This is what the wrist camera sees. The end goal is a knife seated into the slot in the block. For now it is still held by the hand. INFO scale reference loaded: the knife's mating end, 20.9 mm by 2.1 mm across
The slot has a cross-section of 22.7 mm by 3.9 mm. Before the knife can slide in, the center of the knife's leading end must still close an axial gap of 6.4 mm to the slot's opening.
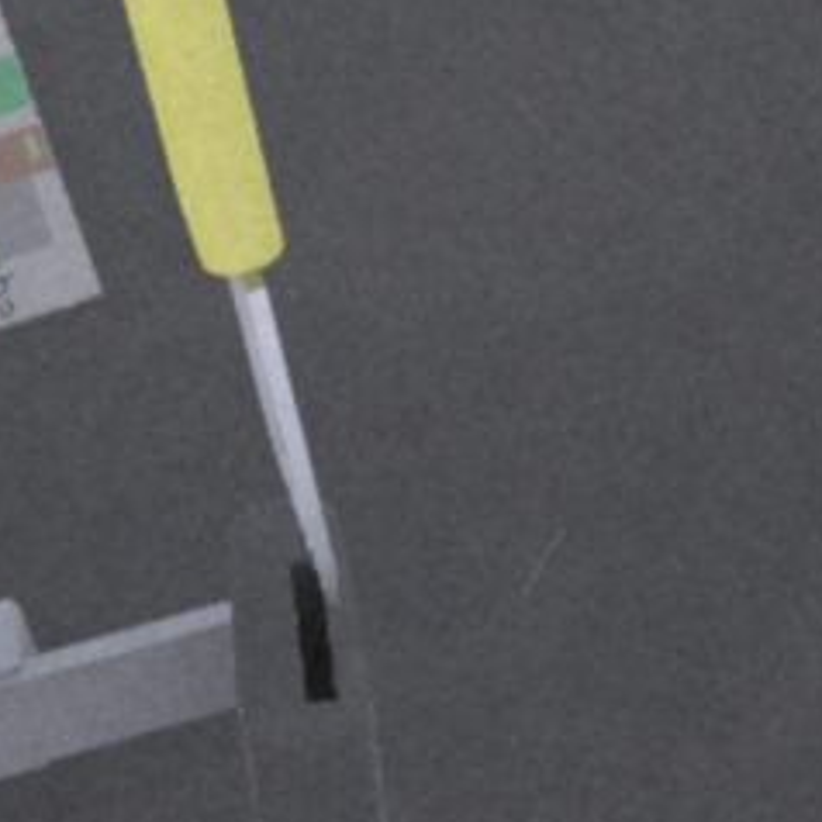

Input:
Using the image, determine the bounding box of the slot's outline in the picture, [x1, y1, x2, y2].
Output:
[288, 559, 339, 703]
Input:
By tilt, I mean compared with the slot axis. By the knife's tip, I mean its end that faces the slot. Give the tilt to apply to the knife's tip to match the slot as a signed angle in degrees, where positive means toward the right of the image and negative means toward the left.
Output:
-5.3°
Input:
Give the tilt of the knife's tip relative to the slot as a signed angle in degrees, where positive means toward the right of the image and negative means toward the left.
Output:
+5.3°
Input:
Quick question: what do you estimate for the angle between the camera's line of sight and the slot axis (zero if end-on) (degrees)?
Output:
45.6°
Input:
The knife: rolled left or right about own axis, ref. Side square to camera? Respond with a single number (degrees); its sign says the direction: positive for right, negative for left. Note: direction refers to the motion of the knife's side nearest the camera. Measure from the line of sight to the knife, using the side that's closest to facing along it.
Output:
4.5
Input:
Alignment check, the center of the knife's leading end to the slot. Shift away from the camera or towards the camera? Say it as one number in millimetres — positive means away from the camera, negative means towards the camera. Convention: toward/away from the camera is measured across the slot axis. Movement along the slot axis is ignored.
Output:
-6.0
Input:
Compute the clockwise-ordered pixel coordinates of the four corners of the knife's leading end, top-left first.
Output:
(292, 500), (300, 497), (339, 604), (331, 607)
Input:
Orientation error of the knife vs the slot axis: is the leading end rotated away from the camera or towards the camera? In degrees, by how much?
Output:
away, 6.4°
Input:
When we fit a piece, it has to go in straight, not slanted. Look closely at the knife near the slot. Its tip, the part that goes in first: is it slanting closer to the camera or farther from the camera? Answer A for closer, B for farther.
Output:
B
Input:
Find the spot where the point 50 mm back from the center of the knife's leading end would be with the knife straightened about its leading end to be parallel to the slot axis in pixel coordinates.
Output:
(271, 204)
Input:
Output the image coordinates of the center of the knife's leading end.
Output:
(315, 550)
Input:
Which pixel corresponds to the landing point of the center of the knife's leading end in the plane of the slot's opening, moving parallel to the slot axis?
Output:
(320, 590)
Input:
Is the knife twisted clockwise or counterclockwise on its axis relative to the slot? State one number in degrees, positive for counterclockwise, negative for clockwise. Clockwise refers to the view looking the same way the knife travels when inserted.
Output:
9.2
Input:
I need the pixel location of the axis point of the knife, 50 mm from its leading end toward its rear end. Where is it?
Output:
(234, 237)
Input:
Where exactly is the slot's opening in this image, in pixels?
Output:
(312, 627)
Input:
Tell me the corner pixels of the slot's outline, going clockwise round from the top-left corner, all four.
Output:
(288, 562), (318, 559), (339, 700), (306, 703)
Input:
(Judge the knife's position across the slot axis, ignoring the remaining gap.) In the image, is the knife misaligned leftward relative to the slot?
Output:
No
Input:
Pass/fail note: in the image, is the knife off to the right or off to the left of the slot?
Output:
Off to the right
